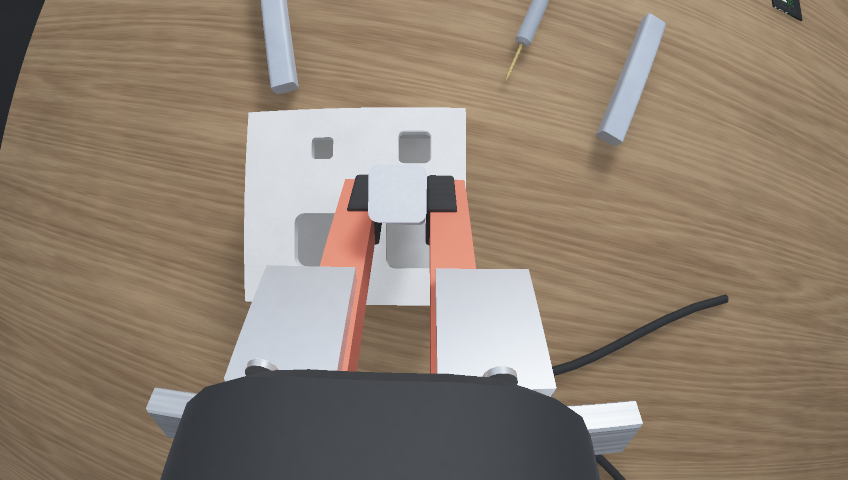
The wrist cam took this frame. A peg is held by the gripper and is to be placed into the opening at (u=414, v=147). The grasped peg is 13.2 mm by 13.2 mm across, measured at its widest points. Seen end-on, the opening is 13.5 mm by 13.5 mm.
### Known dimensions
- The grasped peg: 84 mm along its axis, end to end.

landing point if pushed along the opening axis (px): (409, 209)
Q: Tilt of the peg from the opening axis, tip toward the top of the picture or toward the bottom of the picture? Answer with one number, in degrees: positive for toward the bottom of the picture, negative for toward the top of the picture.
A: -1
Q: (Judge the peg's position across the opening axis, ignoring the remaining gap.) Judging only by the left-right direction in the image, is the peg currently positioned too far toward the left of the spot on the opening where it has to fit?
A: Yes
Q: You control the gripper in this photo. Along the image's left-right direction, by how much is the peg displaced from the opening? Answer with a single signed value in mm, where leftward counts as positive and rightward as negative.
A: +2.0 mm
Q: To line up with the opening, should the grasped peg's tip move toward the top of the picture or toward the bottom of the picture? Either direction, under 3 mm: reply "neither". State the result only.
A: up
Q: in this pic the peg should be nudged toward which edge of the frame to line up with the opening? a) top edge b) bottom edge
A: a
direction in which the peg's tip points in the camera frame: [0.00, -0.03, 1.00]
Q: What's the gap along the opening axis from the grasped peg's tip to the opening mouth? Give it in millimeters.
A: Hard to tell when looking along the axis: probably 0 to 20 mm. A side view would help.
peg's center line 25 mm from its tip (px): (407, 205)
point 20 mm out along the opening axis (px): (413, 137)
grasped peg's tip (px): (409, 208)
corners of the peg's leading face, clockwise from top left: (393, 192), (425, 192), (425, 225), (393, 224)
